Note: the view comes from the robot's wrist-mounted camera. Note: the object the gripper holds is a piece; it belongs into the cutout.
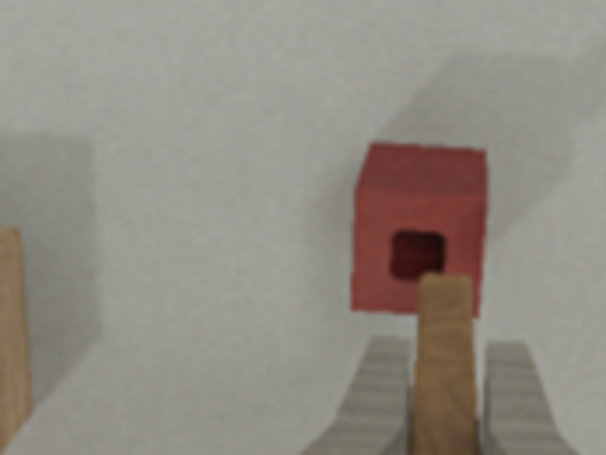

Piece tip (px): [445, 298]
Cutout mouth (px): [418, 256]
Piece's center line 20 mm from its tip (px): [444, 358]
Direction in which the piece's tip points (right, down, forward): [-0.02, -0.30, 0.96]
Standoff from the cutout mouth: 0.9 cm
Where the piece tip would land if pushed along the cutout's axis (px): [446, 274]
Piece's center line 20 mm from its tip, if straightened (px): [441, 363]
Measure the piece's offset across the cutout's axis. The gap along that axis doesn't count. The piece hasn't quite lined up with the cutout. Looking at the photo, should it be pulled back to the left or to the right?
It should be pulled back to the left.
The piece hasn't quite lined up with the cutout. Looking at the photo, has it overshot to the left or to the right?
It has overshot to the right.
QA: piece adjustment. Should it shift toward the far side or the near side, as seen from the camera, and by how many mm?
Near side, 3 mm
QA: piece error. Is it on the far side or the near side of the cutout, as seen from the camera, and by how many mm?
Far side, 3 mm
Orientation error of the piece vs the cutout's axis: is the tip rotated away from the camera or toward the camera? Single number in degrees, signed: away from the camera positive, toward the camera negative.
+2
